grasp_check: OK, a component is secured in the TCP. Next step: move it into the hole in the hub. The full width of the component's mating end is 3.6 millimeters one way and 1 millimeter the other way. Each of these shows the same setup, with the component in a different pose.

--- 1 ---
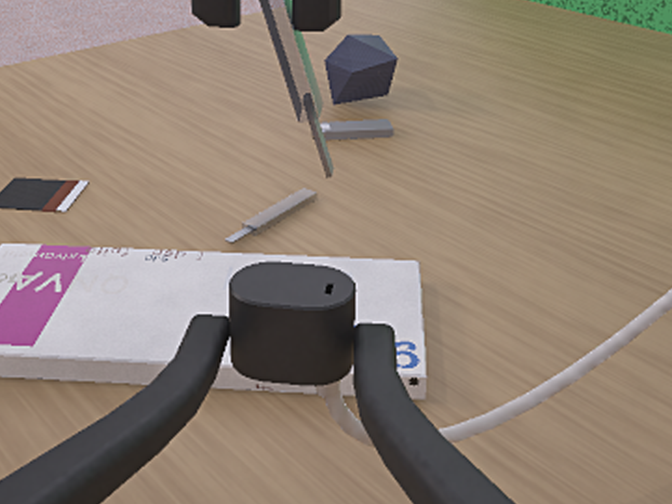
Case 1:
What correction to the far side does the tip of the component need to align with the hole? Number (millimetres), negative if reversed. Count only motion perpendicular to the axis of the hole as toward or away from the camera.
1.3
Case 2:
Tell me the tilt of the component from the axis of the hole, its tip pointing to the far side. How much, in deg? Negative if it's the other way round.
2
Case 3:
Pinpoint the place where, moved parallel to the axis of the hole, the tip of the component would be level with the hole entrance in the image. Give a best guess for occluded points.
x=328, y=292

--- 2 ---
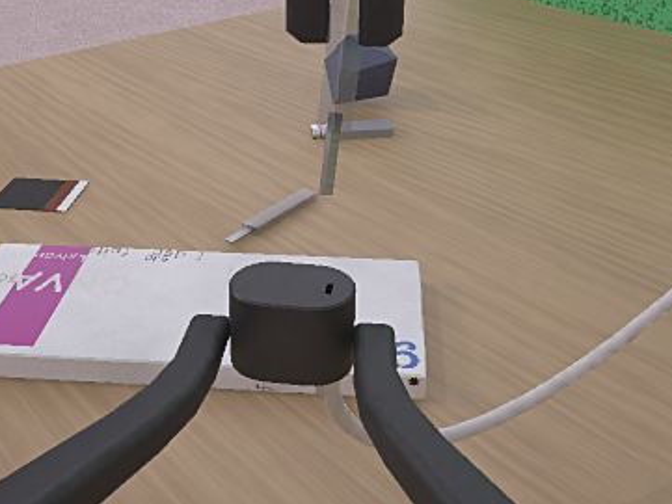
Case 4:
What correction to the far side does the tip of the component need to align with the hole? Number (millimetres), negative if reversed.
-0.7
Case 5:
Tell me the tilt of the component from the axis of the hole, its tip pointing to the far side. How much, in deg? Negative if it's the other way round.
-20
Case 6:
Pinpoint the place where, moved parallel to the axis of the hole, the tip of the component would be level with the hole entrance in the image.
x=324, y=287

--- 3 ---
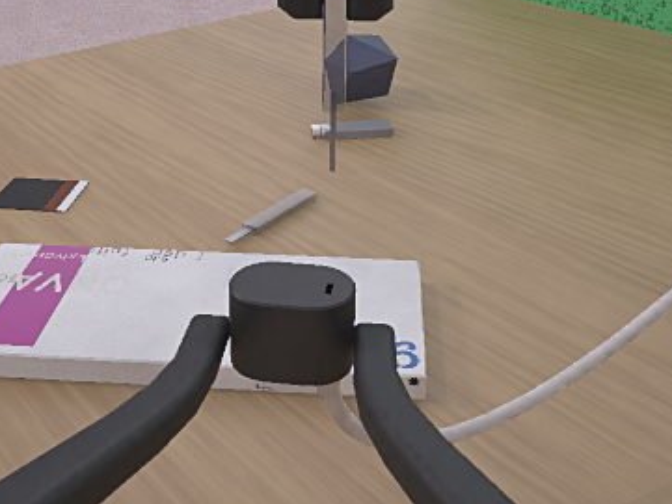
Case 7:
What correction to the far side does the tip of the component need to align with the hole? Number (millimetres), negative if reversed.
-2.4
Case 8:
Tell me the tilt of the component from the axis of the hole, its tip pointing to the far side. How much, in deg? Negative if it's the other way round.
0
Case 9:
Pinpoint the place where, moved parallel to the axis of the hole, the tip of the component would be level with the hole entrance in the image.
x=330, y=282

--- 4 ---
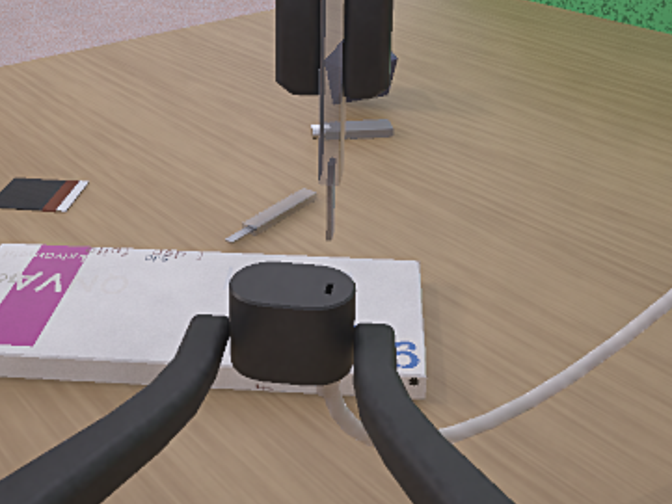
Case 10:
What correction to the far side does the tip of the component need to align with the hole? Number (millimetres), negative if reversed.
0.0
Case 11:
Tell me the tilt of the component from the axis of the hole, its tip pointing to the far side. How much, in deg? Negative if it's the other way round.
0
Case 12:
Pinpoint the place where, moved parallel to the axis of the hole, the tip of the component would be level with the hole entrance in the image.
x=329, y=288

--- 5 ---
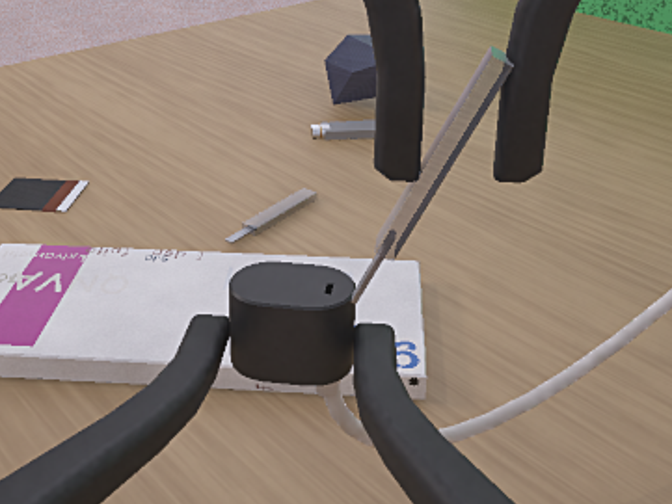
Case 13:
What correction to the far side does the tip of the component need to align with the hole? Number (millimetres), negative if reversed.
4.7
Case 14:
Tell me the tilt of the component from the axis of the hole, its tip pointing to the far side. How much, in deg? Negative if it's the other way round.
1
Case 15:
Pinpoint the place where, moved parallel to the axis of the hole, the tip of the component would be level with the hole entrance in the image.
x=354, y=303

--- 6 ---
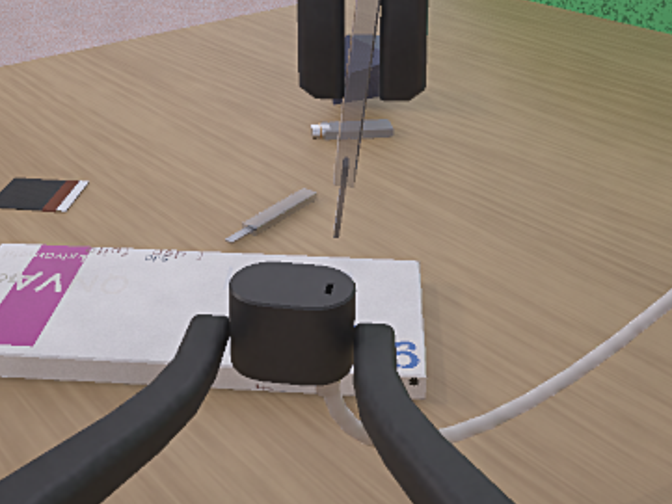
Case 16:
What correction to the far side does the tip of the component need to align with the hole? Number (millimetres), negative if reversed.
-1.8
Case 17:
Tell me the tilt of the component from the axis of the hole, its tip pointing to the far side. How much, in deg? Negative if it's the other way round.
4
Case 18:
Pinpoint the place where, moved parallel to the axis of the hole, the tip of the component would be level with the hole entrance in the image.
x=335, y=284

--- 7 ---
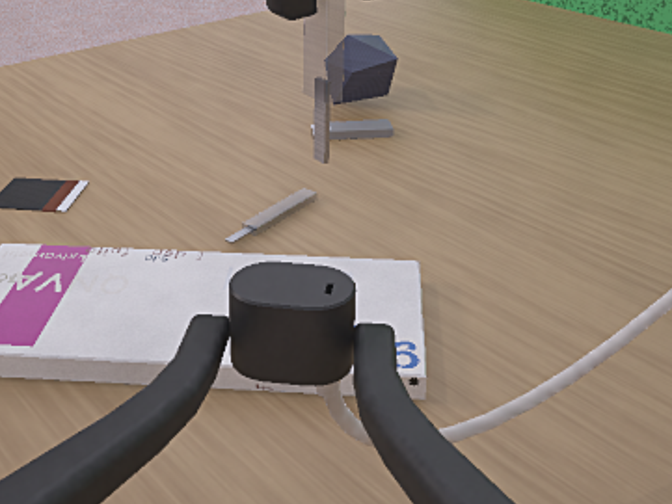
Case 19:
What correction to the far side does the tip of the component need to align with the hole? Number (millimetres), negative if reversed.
-0.8
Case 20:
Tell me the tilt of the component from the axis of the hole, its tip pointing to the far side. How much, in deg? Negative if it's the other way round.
-2
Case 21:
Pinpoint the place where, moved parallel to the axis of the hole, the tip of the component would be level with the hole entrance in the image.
x=319, y=286

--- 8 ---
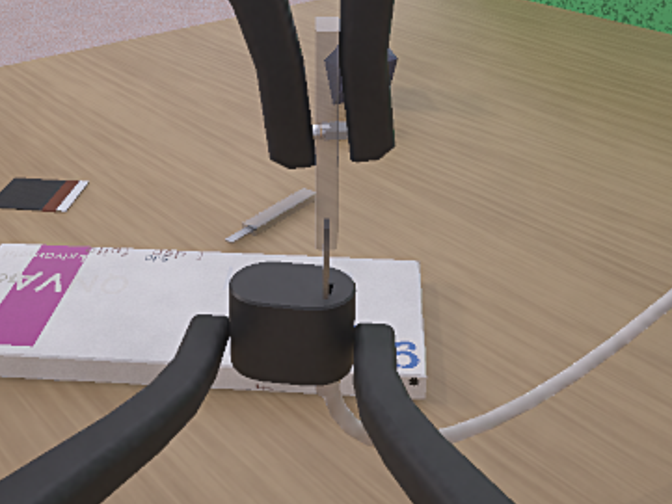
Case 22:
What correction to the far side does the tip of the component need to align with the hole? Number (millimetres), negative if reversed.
3.2
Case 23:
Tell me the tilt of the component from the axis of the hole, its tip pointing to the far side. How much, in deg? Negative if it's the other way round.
4
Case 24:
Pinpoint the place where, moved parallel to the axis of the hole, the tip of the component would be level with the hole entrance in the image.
x=325, y=297
